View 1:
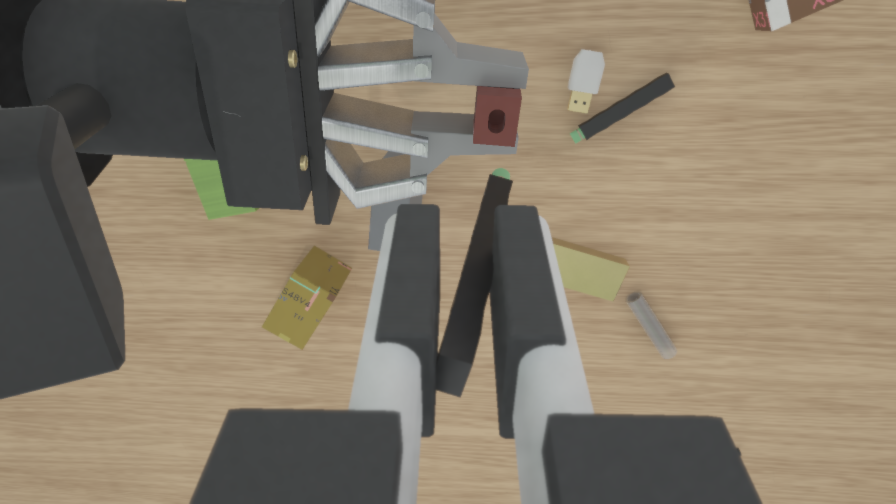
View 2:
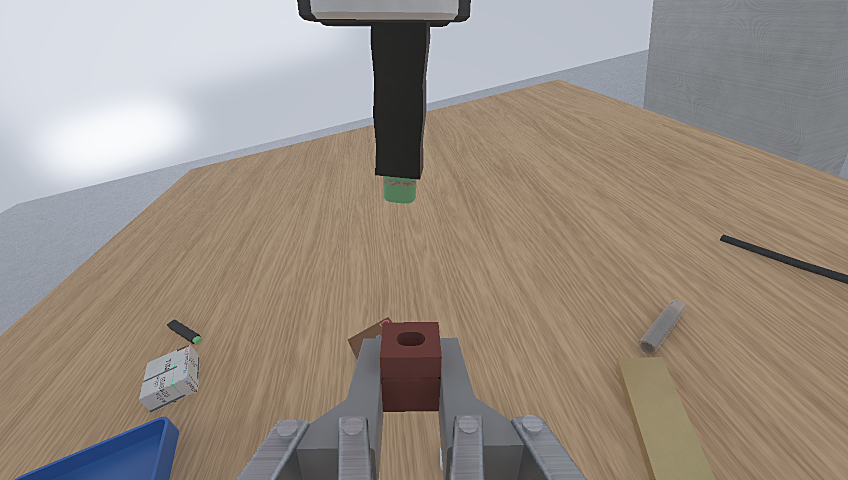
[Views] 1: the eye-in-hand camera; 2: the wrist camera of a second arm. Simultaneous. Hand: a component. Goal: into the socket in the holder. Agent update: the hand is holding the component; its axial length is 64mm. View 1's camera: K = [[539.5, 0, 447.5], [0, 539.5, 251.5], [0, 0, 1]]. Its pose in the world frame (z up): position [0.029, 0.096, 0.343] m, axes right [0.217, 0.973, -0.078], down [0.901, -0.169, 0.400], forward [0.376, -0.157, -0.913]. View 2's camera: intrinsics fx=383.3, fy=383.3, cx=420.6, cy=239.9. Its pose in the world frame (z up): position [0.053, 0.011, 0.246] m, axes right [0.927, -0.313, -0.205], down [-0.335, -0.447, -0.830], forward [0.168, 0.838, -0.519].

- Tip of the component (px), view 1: (499, 180)
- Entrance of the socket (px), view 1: (496, 121)
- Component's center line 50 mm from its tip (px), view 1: (465, 315)
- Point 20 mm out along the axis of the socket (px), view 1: (497, 148)
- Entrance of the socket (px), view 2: (410, 338)
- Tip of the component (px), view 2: (399, 197)
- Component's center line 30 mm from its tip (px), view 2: (401, 54)
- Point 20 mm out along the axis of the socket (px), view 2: (410, 281)
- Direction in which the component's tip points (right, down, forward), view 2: [-0.04, 0.79, 0.61]
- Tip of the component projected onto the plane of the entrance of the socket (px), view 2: (402, 339)
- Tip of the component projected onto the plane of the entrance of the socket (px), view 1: (496, 114)

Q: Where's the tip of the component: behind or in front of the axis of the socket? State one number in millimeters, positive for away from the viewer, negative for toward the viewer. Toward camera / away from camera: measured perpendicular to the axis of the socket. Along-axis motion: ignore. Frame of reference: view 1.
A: -2.5

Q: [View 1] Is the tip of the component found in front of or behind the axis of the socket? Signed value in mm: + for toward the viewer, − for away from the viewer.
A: 2.5

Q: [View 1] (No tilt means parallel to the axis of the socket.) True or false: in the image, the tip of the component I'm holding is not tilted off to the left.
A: True

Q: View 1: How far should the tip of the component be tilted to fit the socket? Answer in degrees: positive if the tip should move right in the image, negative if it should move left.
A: -8°

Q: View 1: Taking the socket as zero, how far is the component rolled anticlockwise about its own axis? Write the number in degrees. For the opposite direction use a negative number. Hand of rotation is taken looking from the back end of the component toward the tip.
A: -9

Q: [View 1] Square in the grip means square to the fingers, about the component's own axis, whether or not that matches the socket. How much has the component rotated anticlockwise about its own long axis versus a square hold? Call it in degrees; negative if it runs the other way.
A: -12
